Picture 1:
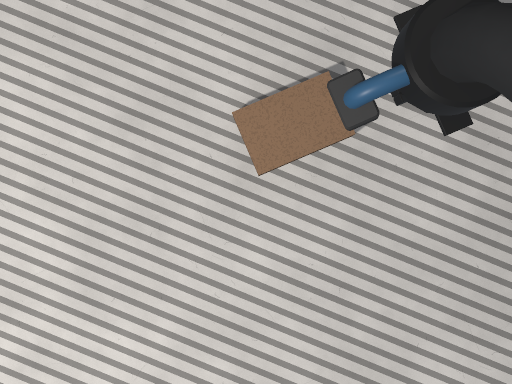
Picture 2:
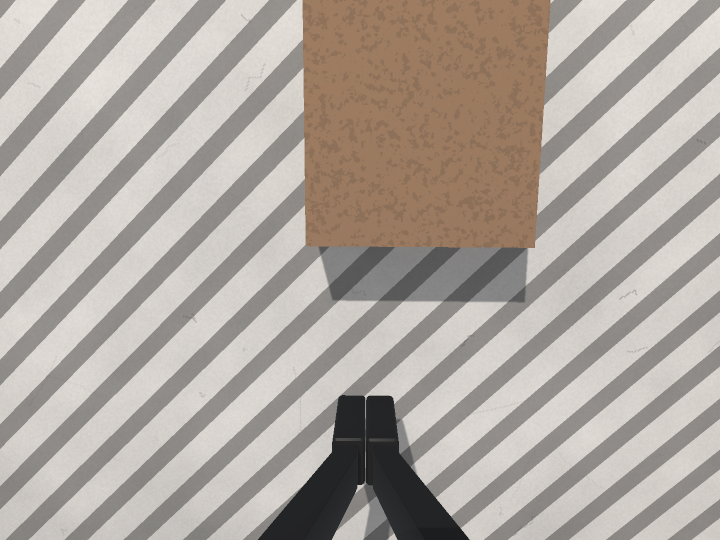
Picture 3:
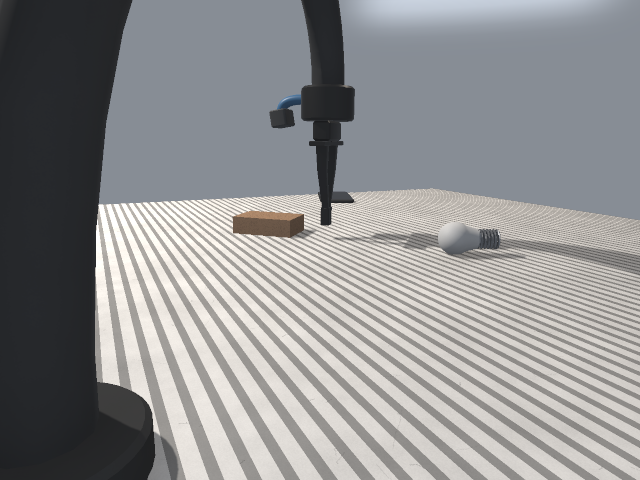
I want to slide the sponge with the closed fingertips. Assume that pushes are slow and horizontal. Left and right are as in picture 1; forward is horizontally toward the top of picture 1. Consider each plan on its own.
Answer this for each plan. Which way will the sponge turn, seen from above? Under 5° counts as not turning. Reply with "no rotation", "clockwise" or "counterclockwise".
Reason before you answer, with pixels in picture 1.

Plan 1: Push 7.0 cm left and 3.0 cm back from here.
Center of mass: (292, 124)
Path: (399, 95) to (320, 129)
Looking along the push, its line passes 1.4 cm left of the center of mass.
Pushing on the left turns it clockwise.
Answer: clockwise

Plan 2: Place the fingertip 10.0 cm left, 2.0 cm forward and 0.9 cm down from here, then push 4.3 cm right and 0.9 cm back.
Center of mass: (292, 124)
Path: (285, 75) to (333, 85)
Looking along the push, its line passes 4.3 cm left of the center of mass.
Pushing on the left turns it clockwise.
Answer: clockwise

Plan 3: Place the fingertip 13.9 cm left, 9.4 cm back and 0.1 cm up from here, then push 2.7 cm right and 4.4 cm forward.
Center of mass: (292, 124)
Path: (242, 201) to (273, 152)
Looking along the push, its line passes 0.2 cm left of the center of mass.
That leaves almost no lever to turn it.
Answer: no rotation

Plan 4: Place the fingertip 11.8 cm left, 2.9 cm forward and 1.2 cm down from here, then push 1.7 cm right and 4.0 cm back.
Center of mass: (292, 124)
Path: (266, 65) to (285, 109)
The line of the push goes through the center of mass.
That leaves almost no lever to turn it.
Answer: no rotation

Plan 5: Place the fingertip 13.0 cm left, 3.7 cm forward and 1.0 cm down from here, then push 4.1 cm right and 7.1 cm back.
Center of mass: (292, 124)
Path: (253, 56) to (298, 134)
The line of the push goes through the center of mass.
That leaves almost no lever to turn it.
Answer: no rotation

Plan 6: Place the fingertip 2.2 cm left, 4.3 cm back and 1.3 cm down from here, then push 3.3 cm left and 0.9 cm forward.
Center of mass: (292, 124)
Path: (371, 145) to (334, 135)
Looking along the push, its line passes 0.1 cm right of the center of mass.
The fingertip meets that side 52° from head-on, so it slides along it, and the force ends up right of the center of mass.
That turns it counterclockwise.
Answer: counterclockwise
